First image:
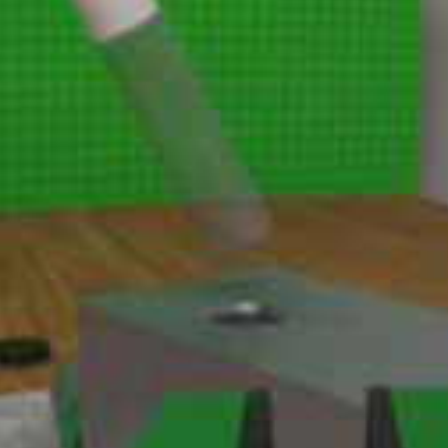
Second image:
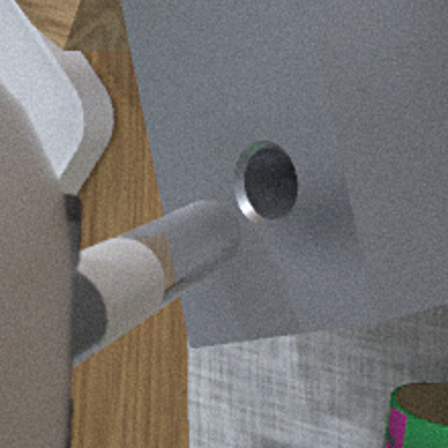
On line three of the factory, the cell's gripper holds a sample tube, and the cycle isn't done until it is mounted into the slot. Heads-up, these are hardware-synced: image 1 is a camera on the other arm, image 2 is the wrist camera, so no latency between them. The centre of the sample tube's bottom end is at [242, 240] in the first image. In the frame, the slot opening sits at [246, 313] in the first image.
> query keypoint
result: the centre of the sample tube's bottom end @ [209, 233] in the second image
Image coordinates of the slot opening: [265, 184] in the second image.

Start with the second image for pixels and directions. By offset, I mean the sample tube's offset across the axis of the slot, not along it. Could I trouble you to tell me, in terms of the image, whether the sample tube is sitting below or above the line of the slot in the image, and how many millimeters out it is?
Below, 8 mm
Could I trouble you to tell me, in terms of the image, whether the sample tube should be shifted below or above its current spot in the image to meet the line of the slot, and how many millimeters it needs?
Above, 8 mm
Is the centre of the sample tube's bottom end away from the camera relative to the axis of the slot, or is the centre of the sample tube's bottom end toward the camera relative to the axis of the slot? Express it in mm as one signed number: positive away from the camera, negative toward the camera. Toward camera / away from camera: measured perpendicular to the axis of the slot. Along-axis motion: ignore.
+5
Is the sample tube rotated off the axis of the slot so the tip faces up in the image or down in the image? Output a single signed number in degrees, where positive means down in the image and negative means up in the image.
-5
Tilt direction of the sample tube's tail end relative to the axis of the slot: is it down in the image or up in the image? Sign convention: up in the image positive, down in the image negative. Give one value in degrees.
-5
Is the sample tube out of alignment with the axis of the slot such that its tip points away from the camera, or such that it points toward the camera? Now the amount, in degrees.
30 degrees away
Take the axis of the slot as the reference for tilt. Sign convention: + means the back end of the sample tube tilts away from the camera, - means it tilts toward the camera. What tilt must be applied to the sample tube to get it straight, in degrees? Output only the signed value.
+30
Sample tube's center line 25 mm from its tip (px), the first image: [185, 135]
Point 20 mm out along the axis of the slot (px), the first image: [247, 213]
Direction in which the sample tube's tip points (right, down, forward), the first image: [0.41, 0.79, 0.45]
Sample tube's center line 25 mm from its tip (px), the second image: [170, 254]
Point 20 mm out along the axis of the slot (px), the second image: [193, 194]
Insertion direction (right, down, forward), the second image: [0.72, -0.10, 0.68]
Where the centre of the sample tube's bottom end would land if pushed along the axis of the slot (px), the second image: [254, 226]
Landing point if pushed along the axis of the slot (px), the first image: [242, 302]
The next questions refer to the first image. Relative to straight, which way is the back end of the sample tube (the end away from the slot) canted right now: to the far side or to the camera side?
Camera side
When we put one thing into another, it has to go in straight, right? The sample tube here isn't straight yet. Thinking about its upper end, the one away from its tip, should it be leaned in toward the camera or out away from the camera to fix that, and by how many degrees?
Out away from the camera, 14 degrees.
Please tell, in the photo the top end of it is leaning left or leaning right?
left
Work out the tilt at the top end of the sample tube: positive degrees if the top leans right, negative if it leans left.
-27°
